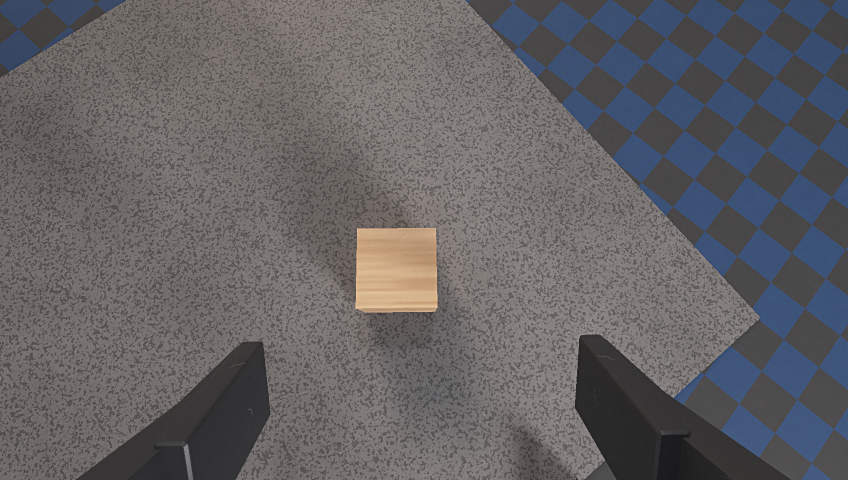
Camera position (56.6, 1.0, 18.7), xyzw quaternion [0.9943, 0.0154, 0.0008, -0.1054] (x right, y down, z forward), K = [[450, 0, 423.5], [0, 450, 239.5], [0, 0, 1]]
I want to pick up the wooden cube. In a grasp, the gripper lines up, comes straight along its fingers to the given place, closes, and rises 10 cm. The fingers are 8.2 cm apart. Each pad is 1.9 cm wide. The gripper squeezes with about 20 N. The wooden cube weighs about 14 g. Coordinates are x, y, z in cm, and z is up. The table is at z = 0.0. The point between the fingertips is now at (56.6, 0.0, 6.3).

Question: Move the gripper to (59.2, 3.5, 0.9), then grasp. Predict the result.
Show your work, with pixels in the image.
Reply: Open fingertips: (387, 275) and (592, 271)
Their height above the table: 0.9 cm
Way in: a finger hits the wooden cube at (381, 307).
Answer: A finger hits the wooden cube on the way in.

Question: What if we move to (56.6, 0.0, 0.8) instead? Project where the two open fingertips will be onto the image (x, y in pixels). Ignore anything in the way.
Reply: (315, 365) and (528, 361)

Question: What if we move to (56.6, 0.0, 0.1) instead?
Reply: (319, 364) and (524, 360)
